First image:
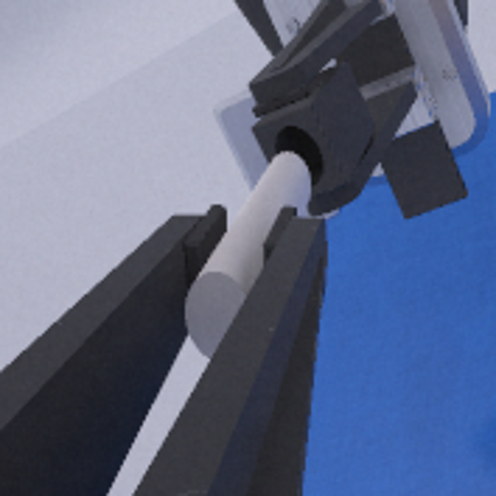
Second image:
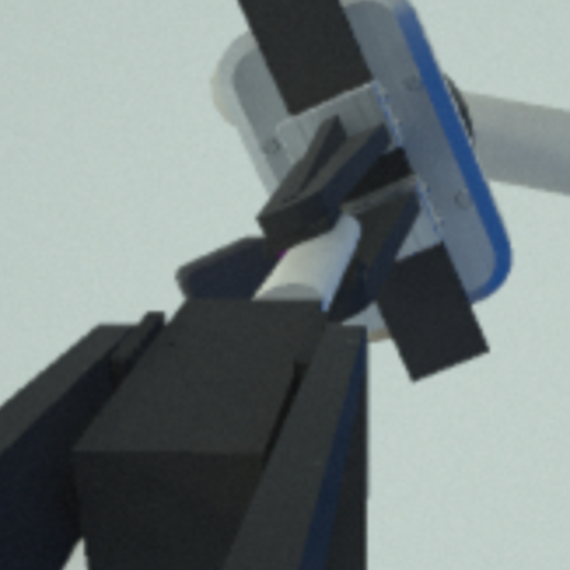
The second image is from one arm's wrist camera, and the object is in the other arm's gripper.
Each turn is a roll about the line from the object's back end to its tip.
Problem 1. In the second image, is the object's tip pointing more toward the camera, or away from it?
toward
